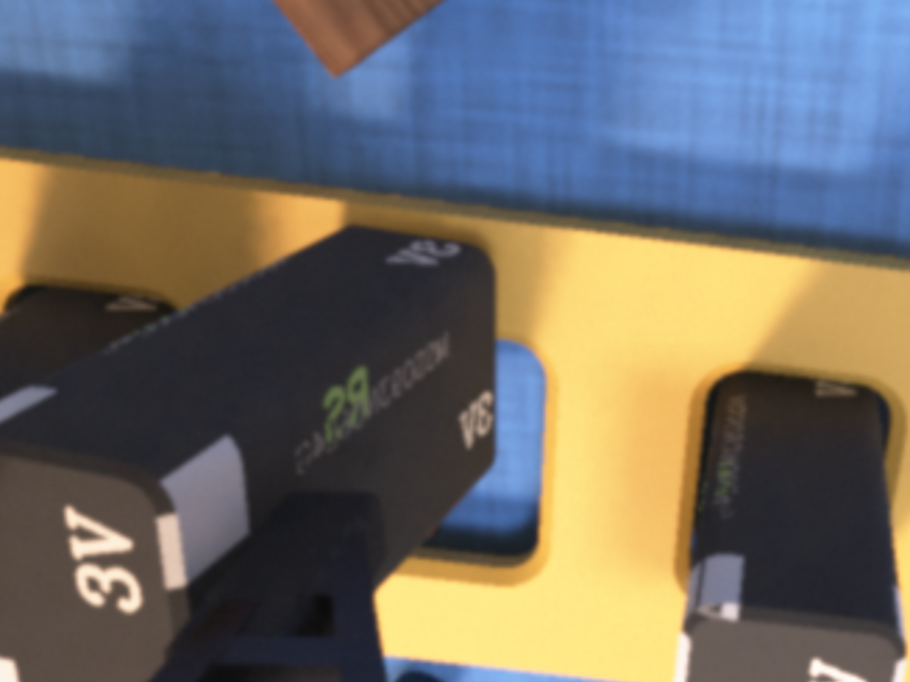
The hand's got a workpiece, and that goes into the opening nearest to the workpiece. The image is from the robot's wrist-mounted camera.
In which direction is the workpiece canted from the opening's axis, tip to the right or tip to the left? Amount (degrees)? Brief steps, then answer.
Tip at (419, 351)
50 mm back along its center line: (179, 535)
If it were straight, that would be at (268, 548)
The difference has a component of 90.6 px to the left
At about 10.3 px/mm, that's 90.6 / 10.3 = 8.8 mm
Its rear end leans asin(8.8 / 50) = 10° that way, so its tip points to the right
Final answer: right, 10°
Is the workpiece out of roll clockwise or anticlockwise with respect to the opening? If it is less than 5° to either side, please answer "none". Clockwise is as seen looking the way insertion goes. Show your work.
Across its tip, its midline runs from (416, 239) to (422, 455)
Matched to the opening, that would run from (418, 239) to (420, 455)
So it's rolled about 1° anticlockwise
Final answer: none
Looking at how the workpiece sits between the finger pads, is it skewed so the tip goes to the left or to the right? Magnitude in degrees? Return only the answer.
right, 11°
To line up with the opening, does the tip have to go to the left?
no
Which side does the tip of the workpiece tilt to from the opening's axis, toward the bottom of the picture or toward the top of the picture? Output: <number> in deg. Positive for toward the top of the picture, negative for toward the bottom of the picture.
-1
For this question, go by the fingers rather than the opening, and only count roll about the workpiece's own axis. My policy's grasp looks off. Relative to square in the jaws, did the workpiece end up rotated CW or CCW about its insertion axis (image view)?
CW
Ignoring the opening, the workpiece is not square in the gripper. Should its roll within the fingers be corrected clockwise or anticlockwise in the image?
Anticlockwise
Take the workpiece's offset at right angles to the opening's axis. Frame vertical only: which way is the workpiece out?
Toward the top
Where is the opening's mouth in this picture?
(447, 459)
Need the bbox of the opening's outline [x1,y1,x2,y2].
[350, 327, 545, 580]
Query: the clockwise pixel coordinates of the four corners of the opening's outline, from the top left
(350, 327), (545, 350), (535, 580), (357, 559)
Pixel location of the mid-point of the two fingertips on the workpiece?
(159, 523)
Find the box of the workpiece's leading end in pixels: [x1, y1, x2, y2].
[341, 226, 492, 468]
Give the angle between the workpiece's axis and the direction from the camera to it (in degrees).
35°
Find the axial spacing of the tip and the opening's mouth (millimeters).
2.5 mm
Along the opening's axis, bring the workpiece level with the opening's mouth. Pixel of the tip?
(424, 344)
